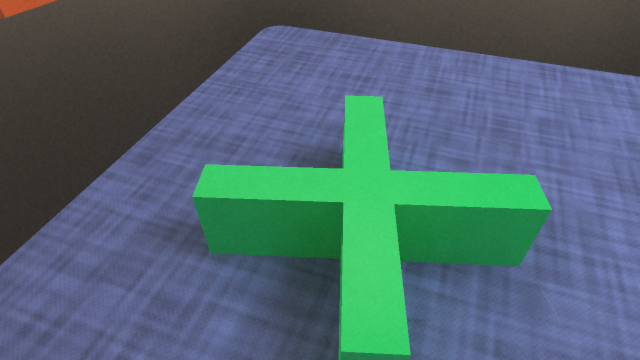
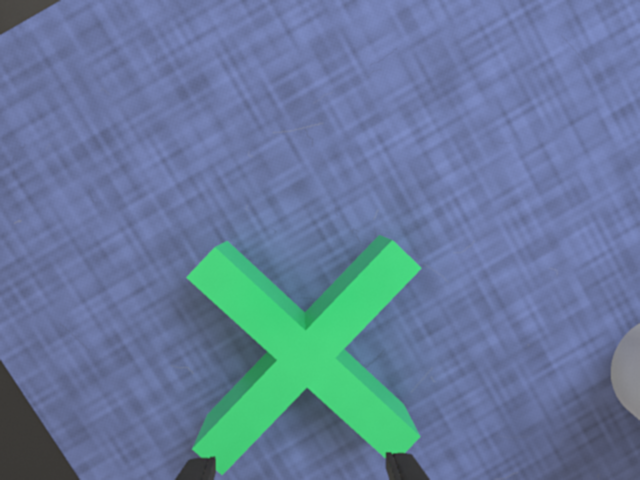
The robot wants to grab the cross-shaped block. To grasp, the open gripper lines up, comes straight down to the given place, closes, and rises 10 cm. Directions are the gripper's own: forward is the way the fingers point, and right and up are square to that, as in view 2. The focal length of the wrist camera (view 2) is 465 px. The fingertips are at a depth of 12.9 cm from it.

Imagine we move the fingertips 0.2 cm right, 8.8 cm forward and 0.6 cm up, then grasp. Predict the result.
It's held firmly, and lifts cleanly.

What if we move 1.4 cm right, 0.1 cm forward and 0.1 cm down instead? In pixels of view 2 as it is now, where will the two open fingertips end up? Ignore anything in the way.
(268, 465) and (435, 460)

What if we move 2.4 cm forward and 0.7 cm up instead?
(229, 400) and (372, 397)
